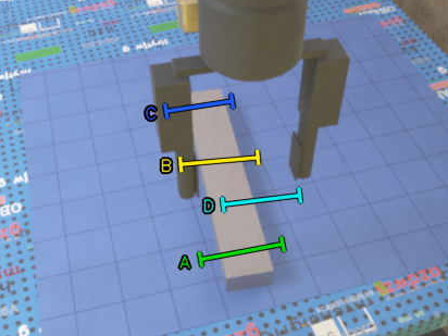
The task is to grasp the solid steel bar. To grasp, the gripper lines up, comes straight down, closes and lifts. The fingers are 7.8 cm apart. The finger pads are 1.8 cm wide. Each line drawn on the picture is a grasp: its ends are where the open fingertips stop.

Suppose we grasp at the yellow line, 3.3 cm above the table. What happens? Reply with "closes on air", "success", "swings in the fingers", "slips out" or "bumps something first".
closes on air
